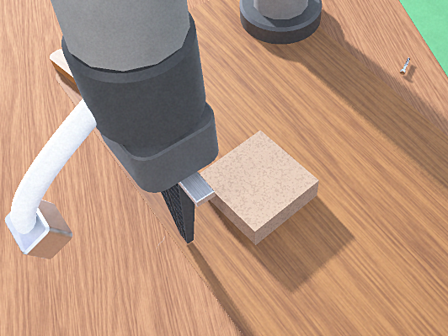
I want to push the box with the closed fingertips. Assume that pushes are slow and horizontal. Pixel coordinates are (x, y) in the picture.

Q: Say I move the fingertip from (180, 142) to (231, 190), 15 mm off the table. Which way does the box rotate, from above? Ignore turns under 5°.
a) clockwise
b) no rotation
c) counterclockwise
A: c
